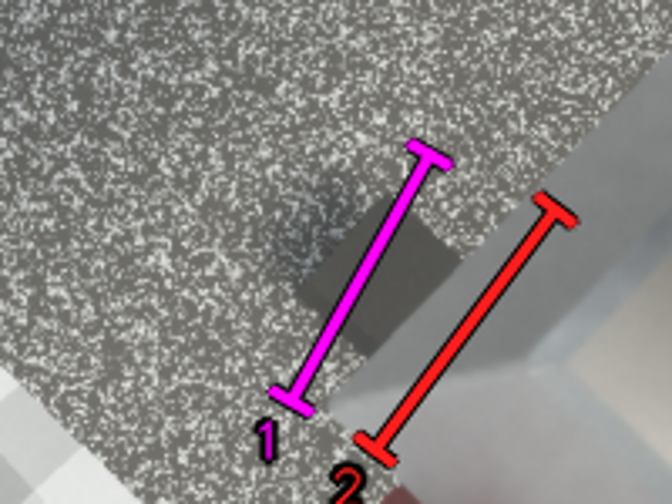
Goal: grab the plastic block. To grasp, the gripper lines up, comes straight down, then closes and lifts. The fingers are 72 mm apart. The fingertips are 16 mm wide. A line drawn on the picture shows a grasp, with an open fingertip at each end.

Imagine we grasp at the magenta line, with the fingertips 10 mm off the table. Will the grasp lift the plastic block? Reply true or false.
true
